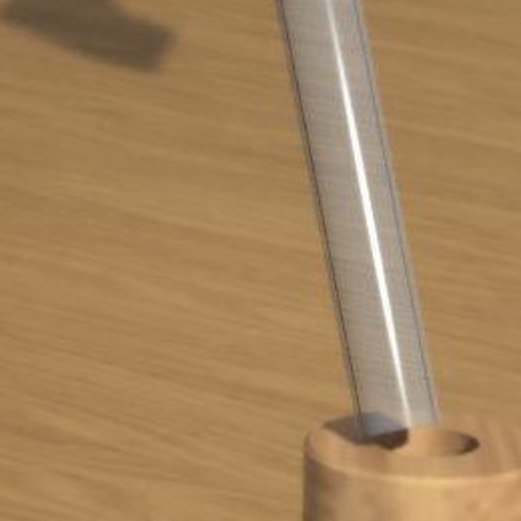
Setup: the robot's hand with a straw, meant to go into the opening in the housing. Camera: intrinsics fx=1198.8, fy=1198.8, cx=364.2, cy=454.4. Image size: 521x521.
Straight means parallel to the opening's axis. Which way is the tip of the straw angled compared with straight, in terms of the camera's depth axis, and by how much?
Toward the camera, 16°
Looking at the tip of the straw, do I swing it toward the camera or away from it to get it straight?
Away
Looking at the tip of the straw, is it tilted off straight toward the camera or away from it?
Toward
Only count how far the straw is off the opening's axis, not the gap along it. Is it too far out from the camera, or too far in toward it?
Too far in toward the camera, 1.6 mm.
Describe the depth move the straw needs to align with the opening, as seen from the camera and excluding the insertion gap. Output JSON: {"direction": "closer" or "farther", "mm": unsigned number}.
{"direction": "farther", "mm": 1.6}
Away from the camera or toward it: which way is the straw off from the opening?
toward
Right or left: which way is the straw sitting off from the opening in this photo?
left
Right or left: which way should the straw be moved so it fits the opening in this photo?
right
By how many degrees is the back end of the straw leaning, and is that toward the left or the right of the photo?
13°, toward the left.
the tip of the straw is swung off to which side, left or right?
right
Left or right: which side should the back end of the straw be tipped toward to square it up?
Right
